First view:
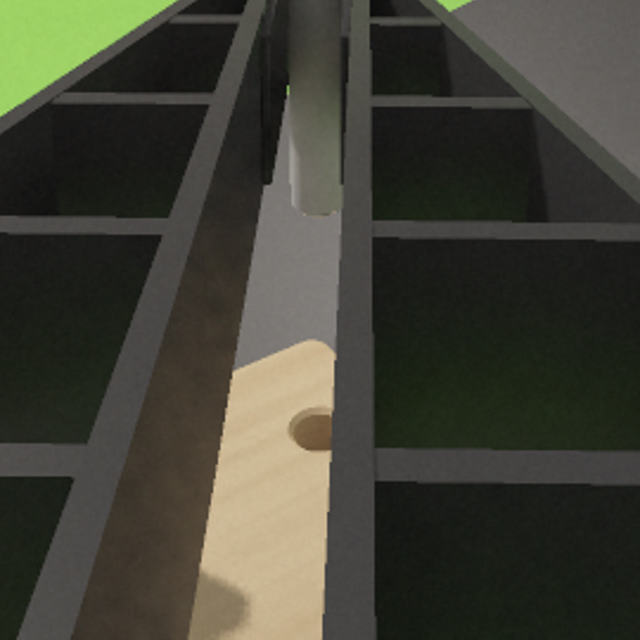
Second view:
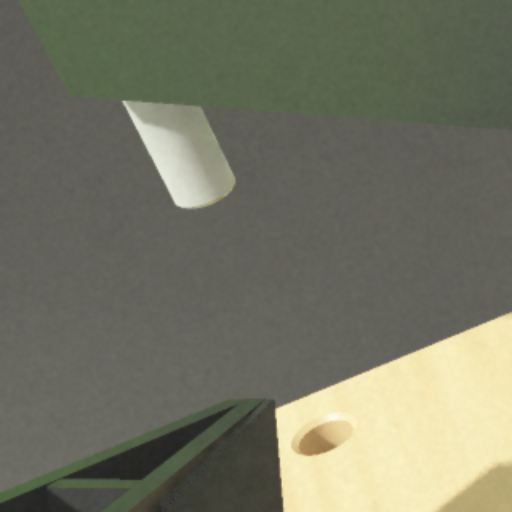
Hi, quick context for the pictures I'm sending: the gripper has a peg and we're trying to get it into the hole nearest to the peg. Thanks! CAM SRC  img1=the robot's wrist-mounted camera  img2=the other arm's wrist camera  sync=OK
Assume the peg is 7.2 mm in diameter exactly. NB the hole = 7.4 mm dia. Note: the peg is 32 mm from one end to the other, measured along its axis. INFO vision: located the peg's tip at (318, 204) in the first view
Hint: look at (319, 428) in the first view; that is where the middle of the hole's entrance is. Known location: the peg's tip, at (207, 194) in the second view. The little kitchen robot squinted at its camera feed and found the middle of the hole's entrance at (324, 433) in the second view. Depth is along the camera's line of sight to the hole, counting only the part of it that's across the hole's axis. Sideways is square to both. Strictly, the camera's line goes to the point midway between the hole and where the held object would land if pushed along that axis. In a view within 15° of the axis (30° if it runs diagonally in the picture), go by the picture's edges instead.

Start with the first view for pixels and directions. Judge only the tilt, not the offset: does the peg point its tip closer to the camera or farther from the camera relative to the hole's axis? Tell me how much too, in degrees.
0°
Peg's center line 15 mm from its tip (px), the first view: (317, 99)
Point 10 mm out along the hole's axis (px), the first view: (319, 368)
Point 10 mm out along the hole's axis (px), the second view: (294, 372)
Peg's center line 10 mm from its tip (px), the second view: (168, 116)
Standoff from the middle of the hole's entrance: 35.6 mm
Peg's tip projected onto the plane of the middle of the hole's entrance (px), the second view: (324, 433)
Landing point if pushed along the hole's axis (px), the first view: (319, 429)
